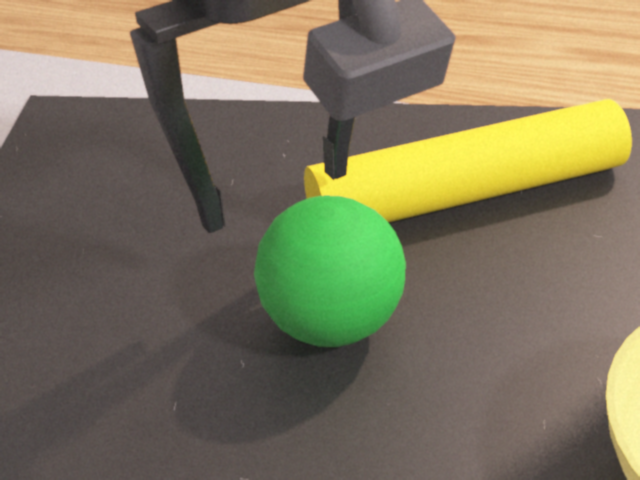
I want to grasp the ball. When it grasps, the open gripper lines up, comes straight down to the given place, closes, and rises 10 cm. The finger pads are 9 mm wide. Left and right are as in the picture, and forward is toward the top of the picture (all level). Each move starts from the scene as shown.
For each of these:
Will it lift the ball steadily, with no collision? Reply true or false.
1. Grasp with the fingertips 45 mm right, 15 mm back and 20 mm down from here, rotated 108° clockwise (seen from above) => false
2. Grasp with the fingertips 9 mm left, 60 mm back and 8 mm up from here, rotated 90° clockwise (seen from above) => false
